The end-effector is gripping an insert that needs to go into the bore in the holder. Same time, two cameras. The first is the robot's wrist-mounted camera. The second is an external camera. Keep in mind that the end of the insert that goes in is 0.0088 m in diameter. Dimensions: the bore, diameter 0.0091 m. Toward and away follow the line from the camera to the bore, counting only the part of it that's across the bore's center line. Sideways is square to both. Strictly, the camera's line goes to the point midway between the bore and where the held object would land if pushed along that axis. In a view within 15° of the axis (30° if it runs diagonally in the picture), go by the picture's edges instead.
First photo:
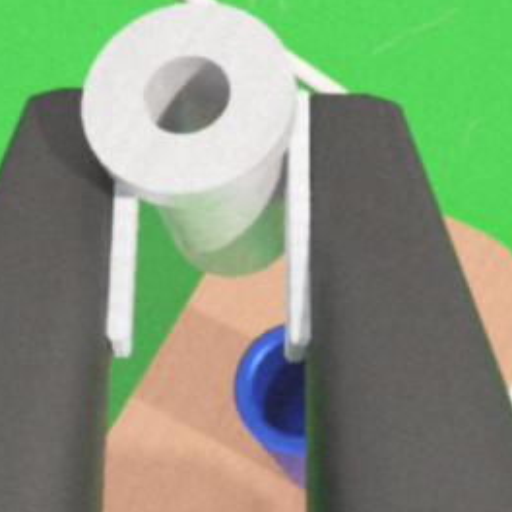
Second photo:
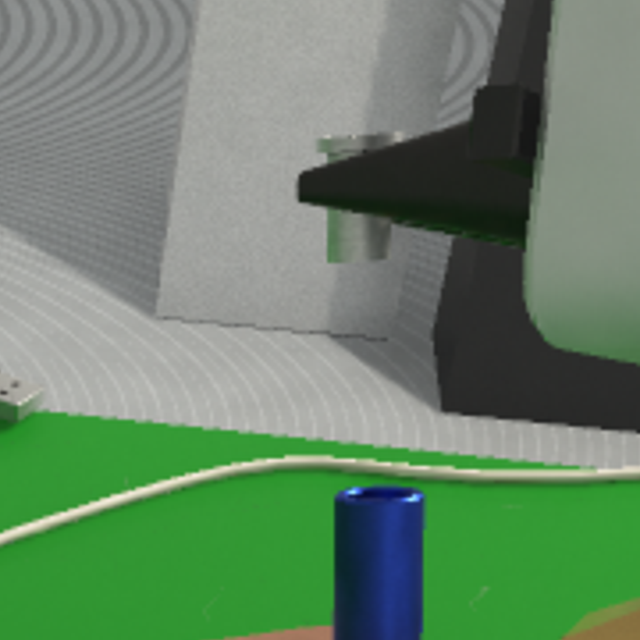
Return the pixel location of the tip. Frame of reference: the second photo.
(359, 260)
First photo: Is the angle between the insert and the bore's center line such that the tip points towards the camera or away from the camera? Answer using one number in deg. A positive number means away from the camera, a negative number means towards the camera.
-1
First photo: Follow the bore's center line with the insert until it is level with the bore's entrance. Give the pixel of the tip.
(302, 346)
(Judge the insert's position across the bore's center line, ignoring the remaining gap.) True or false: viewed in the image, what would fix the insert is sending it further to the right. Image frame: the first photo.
False
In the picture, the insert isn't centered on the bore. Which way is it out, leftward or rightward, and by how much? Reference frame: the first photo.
Rightward, 2.0 mm
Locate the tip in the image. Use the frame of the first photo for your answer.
(234, 216)
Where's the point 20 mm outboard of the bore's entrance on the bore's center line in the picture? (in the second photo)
(380, 354)
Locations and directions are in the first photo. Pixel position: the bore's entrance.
(299, 385)
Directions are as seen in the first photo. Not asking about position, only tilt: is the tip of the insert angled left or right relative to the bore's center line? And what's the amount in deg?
2° left
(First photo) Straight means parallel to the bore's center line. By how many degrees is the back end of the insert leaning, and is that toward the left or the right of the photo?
2°, toward the right.
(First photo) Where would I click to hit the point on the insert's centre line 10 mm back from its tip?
(209, 151)
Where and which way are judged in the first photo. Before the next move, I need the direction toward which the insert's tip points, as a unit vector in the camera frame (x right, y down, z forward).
[0.20, 0.40, 0.89]
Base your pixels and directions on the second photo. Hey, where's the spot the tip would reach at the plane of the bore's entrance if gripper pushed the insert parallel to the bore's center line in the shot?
(356, 491)
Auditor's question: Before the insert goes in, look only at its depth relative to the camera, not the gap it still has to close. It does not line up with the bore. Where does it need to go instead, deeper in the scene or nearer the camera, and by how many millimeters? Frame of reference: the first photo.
Nearer the camera, 3.1 mm
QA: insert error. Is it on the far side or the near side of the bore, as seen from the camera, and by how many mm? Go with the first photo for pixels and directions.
Far side, 3.1 mm
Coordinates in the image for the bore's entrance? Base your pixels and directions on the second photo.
(379, 493)
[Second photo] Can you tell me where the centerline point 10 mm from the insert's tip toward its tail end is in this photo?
(359, 188)
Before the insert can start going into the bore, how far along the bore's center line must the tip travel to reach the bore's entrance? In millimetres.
33.2 mm
